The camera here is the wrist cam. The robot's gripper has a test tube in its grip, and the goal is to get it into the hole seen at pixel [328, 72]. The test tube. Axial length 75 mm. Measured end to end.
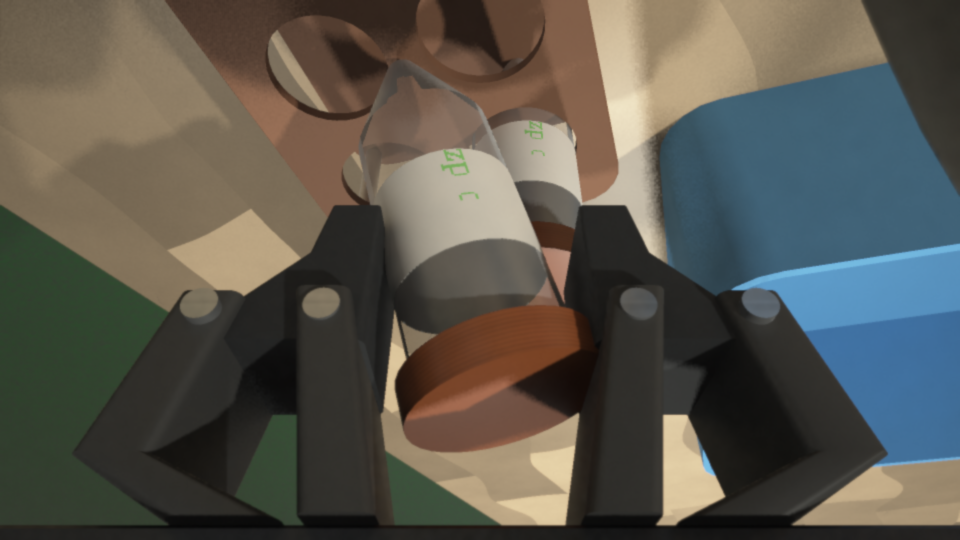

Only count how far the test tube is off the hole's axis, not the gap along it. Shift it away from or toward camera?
Away

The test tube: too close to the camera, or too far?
Too close

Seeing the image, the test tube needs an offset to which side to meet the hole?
The left

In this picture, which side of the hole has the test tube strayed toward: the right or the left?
It has strayed toward the right.

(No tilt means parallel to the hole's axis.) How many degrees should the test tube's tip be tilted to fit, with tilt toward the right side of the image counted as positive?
15°

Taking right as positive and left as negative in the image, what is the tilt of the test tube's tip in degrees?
-15°

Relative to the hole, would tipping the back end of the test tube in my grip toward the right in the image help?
No
